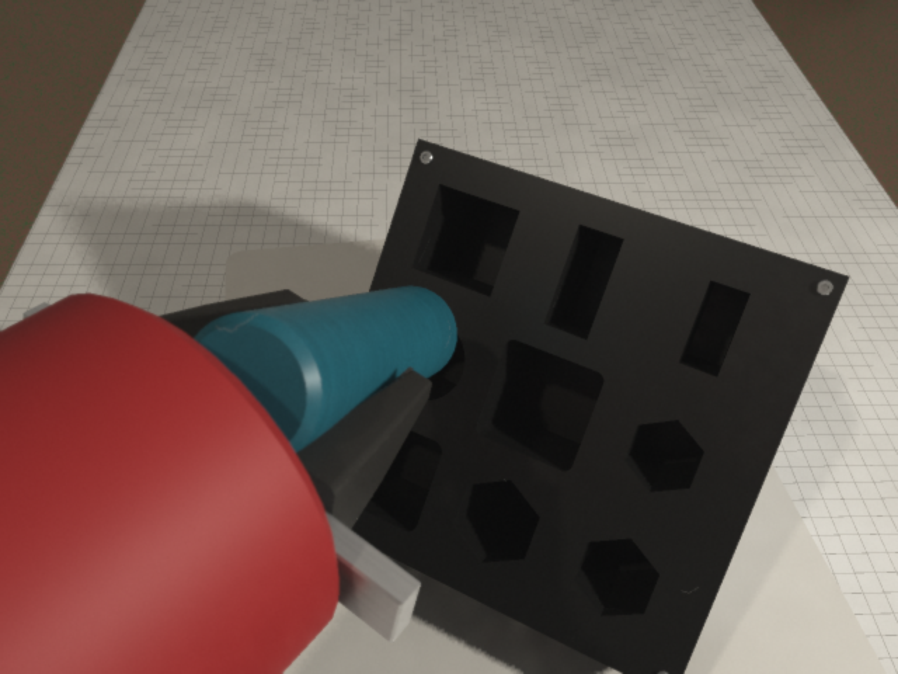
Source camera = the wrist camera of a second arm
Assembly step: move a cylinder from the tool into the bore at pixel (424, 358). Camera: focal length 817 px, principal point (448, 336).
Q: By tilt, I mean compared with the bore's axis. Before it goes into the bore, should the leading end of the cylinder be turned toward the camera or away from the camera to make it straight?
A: toward
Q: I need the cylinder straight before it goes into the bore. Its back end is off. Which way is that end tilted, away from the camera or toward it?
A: Toward the camera.
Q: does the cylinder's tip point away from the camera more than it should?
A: yes
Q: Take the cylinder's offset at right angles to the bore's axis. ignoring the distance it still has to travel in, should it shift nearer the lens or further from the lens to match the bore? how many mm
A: further from the lens, 13.7 mm
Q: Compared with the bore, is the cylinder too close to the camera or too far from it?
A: Too close
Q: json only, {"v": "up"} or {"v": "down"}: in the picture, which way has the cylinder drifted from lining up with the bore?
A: {"v": "up"}
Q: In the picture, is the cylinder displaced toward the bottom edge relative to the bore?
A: No
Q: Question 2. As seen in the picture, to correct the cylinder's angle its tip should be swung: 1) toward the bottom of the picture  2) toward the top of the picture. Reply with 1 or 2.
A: 1
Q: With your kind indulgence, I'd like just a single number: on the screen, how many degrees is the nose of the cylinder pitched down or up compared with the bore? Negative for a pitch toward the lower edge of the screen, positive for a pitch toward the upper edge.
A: +4°
